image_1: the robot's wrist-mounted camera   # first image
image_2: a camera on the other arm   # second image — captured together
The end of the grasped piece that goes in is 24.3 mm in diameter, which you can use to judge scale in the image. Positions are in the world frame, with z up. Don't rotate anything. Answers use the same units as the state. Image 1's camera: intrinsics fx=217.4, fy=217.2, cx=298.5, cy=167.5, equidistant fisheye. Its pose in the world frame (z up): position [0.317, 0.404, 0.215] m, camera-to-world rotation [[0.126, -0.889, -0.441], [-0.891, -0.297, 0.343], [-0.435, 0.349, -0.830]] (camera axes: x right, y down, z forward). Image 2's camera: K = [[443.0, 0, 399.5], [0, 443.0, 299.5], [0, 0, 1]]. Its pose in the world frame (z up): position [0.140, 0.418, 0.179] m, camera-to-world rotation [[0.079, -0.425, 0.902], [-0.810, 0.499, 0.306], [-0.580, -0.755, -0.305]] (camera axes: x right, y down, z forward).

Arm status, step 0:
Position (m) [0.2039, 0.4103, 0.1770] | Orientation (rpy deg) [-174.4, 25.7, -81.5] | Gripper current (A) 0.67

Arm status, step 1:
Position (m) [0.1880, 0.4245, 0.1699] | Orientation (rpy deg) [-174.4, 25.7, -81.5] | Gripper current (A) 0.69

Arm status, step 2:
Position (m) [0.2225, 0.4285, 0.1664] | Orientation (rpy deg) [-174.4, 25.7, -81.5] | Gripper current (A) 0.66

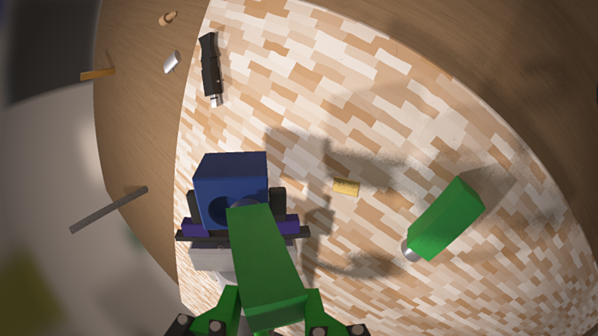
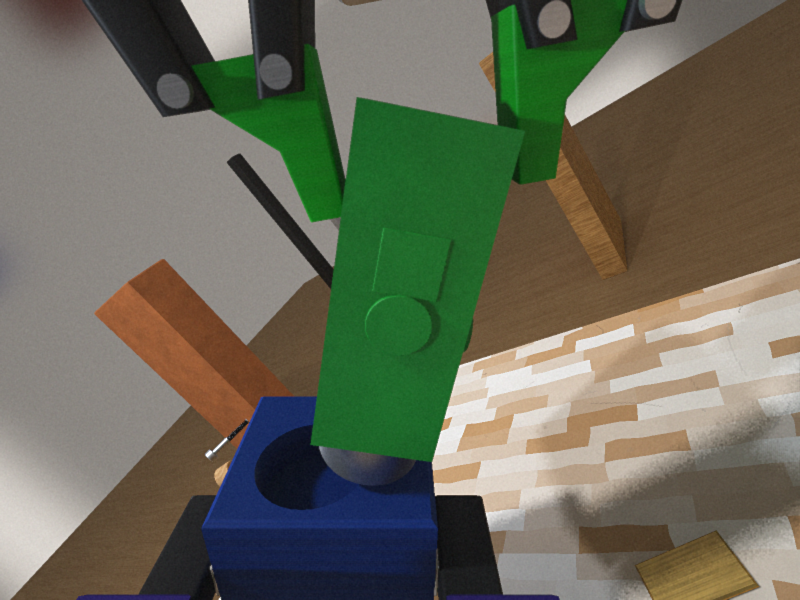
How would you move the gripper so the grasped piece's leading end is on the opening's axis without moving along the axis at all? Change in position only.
[-0.0028, 0.0110, 0.0078]
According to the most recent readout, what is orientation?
[-174.4, 25.7, -81.5]
